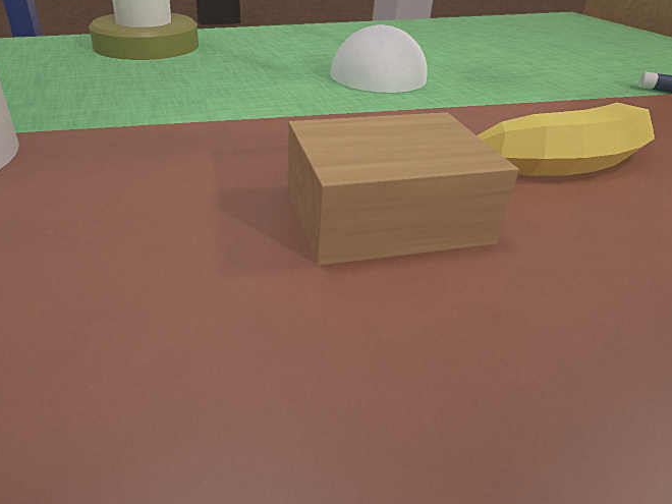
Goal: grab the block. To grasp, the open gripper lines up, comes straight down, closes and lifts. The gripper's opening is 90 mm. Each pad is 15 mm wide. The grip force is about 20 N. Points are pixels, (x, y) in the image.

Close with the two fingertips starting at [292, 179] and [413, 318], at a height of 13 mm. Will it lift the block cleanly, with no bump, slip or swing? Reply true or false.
false
